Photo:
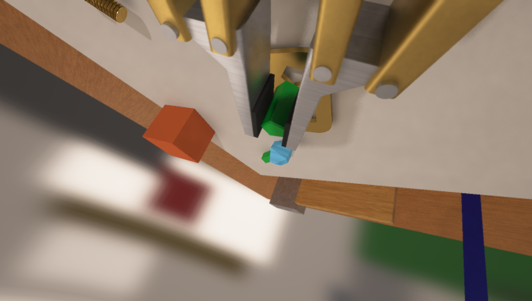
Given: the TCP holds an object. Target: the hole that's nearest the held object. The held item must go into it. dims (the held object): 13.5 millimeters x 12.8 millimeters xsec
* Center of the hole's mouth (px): [293, 77]
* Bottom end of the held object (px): [289, 89]
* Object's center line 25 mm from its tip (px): [275, 127]
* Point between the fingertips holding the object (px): [277, 123]
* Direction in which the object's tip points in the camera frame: [0.32, -0.86, 0.38]
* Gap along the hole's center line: 13 mm
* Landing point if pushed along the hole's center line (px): [296, 72]
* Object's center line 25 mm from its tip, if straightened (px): [273, 126]
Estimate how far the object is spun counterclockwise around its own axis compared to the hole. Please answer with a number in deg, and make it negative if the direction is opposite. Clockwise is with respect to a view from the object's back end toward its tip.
-19.6
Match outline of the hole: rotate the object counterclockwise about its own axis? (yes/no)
Yes
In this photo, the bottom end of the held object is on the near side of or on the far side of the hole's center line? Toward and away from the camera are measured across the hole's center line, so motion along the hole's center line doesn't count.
Near side
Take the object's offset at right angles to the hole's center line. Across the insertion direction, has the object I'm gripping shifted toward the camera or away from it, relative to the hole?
It has shifted toward the camera.
